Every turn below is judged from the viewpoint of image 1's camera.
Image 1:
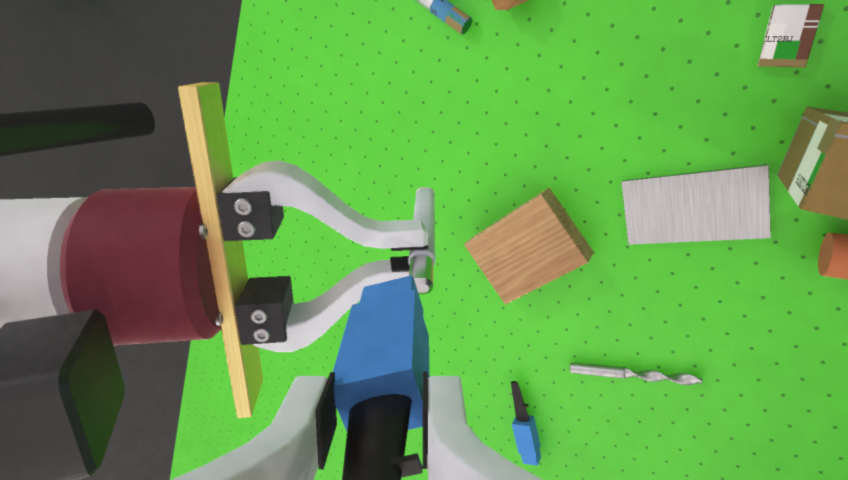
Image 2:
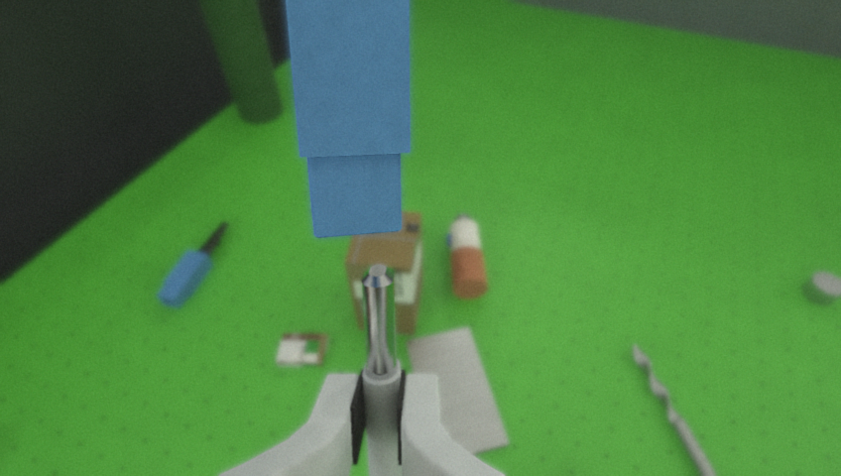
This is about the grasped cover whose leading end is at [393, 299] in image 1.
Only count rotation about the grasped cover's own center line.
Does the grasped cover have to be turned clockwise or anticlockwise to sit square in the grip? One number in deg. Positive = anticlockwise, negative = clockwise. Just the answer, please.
-15

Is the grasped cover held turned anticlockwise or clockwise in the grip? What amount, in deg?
15 degrees anticlockwise
